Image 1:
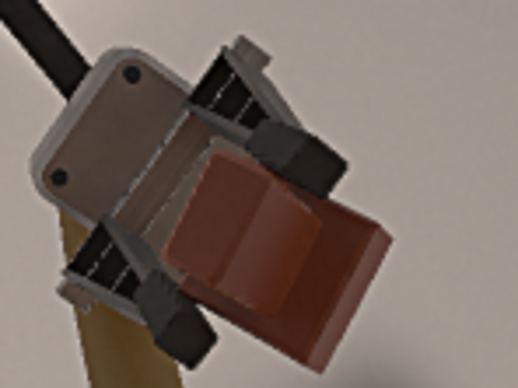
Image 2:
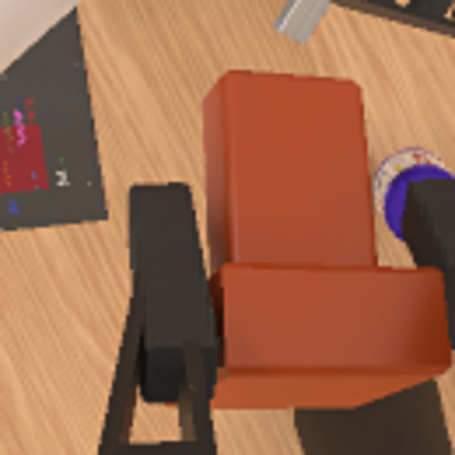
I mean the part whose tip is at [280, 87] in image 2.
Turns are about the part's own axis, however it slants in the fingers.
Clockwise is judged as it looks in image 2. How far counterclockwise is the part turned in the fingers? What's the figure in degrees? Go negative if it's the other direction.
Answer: -10
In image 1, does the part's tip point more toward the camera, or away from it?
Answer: toward
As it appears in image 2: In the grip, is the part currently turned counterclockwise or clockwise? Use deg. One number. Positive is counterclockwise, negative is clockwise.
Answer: -10
